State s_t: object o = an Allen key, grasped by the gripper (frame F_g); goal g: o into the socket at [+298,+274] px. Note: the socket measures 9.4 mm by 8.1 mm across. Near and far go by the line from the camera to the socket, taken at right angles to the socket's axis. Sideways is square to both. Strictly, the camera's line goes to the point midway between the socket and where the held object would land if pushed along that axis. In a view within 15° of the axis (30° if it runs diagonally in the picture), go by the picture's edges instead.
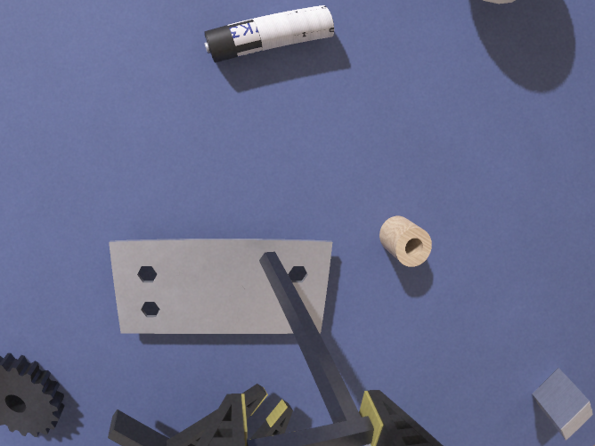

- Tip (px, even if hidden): (268,258)
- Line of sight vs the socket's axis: 25 degrees
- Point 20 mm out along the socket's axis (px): (306,293)
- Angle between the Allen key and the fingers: 18 degrees
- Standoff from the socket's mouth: 1.2 cm
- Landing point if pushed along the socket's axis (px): (265,249)
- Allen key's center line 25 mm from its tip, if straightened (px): (276,283)

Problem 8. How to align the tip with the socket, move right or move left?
Right

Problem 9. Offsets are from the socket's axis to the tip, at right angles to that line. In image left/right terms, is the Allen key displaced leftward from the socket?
Yes

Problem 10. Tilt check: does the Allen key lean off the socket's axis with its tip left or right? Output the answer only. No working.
Left

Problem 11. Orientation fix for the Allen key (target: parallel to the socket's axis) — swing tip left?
No

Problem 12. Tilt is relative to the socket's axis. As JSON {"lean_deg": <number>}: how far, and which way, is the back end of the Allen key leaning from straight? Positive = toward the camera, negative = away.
{"lean_deg": -16}

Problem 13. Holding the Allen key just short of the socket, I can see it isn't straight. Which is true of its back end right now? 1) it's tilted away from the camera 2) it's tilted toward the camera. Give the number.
1

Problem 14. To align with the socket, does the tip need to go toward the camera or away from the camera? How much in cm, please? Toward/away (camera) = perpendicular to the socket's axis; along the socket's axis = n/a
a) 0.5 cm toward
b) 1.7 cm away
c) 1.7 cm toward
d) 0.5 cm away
b

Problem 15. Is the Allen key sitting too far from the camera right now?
No
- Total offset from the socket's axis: 1.9 cm
